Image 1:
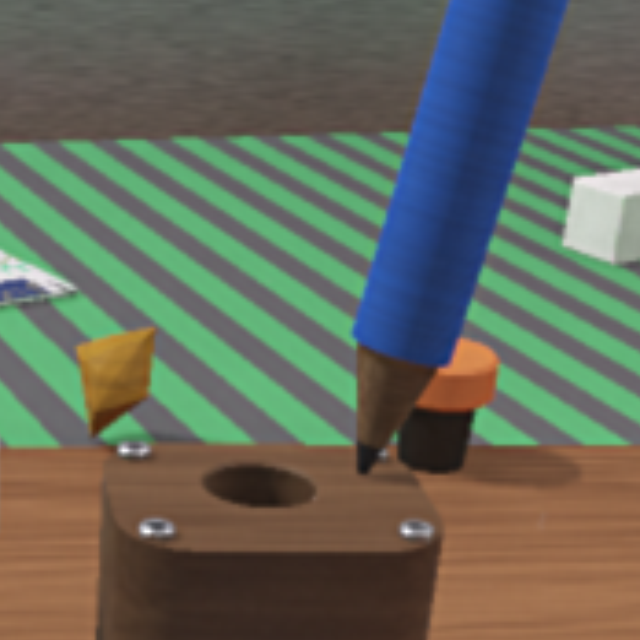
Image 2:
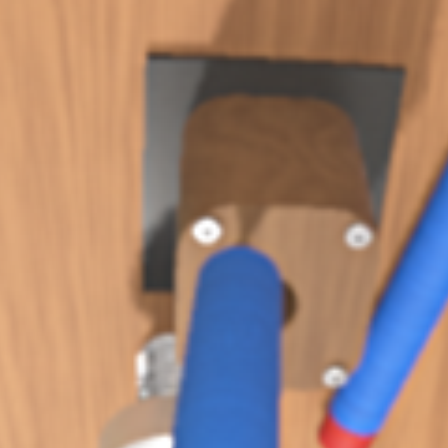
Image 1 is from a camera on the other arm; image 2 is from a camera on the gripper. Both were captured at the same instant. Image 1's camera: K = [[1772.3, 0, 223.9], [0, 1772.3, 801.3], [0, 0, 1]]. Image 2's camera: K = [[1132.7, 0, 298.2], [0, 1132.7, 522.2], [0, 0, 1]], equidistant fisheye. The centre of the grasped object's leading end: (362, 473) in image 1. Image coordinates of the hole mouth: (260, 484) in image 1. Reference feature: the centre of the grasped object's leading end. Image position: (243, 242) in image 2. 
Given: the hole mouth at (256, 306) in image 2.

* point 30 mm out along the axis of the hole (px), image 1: (277, 288)
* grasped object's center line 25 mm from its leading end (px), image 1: (411, 315)
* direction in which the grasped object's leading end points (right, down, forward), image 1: [-0.26, 0.87, 0.42]
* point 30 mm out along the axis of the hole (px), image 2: (262, 407)
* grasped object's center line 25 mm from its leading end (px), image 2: (238, 298)
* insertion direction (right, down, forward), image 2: [-0.07, -0.76, 0.64]
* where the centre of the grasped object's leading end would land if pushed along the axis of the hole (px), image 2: (243, 241)
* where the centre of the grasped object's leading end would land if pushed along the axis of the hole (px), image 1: (362, 475)
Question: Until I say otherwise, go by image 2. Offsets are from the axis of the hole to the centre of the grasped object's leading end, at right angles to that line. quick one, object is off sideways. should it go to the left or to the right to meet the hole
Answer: to the right
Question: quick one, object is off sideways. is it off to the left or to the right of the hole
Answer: to the left
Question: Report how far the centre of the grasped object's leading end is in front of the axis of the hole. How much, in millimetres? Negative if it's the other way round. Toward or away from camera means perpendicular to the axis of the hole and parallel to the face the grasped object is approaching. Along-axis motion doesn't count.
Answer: 17.1
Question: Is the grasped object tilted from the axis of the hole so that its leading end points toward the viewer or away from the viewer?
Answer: away
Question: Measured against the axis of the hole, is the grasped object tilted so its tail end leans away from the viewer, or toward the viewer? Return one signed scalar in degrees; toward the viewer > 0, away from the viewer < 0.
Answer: 12
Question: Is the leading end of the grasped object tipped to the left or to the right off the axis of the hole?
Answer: right
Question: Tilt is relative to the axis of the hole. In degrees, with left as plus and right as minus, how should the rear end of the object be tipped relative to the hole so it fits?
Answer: -3°
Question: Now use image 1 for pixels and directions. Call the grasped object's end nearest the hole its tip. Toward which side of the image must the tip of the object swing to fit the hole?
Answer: Right
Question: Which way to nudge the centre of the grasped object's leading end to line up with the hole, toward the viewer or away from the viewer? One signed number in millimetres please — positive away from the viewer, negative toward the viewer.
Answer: -7.5
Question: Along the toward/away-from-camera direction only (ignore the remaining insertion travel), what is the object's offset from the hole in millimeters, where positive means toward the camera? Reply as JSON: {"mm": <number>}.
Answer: {"mm": -7.5}
